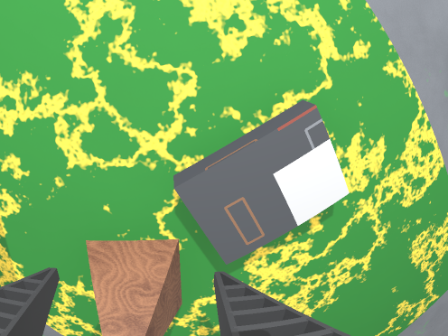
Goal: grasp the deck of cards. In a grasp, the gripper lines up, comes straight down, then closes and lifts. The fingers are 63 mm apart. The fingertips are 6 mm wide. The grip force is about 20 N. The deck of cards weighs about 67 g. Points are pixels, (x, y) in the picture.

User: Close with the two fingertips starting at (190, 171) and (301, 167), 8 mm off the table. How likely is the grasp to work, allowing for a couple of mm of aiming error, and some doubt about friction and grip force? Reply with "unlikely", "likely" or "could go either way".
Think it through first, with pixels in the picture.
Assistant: Way in: a finger hits the deck of cards at (306, 177).
Answer: unlikely
